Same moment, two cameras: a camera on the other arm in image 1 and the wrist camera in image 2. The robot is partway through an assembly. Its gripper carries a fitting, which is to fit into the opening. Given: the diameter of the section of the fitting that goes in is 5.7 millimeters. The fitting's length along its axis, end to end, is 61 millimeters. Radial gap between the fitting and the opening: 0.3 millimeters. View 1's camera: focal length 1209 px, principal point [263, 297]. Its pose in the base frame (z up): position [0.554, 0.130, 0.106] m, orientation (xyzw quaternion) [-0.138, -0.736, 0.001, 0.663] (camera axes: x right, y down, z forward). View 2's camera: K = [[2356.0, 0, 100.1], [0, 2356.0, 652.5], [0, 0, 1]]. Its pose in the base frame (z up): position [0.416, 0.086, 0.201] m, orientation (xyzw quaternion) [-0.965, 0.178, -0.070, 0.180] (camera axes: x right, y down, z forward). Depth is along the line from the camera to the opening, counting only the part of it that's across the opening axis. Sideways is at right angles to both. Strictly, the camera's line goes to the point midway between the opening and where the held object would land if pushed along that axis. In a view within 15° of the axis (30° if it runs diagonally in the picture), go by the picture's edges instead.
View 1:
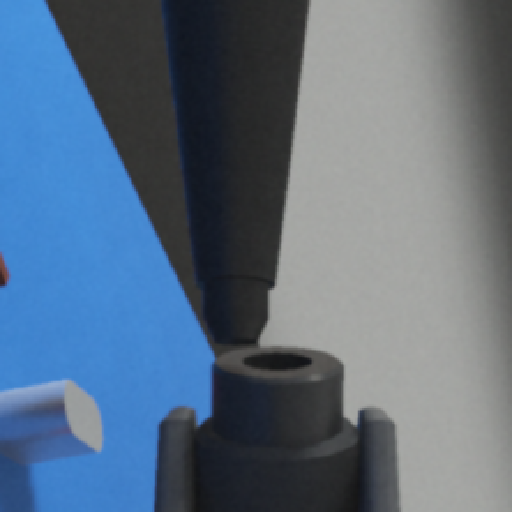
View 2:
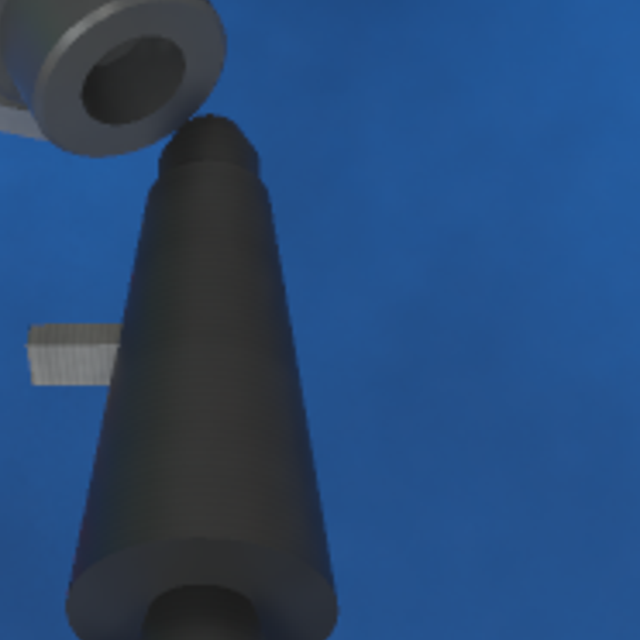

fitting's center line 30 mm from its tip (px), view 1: [235, 10]
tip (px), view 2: [209, 137]
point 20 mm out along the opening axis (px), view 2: [285, 339]
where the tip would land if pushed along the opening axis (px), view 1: [236, 371]
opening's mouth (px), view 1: [277, 361]
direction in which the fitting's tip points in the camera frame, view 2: [0.04, -0.86, 0.51]
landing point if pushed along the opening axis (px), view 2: [191, 107]

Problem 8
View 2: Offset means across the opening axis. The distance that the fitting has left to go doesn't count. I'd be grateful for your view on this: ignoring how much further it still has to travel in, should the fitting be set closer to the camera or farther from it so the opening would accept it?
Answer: closer

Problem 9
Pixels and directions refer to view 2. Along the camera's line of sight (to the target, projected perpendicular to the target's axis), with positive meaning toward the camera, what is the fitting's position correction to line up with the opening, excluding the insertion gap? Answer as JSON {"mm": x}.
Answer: {"mm": 4.4}
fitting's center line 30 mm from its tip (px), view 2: [202, 593]
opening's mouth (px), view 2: [133, 81]
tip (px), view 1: [236, 341]

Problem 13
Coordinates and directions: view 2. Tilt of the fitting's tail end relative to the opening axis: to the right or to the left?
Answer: left

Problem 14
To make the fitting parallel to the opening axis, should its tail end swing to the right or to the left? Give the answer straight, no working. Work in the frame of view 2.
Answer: right
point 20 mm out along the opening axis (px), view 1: [278, 129]

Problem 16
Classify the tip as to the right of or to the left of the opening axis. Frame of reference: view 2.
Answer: right

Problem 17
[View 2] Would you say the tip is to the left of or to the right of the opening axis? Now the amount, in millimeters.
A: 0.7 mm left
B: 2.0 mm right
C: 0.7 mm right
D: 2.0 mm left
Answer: B
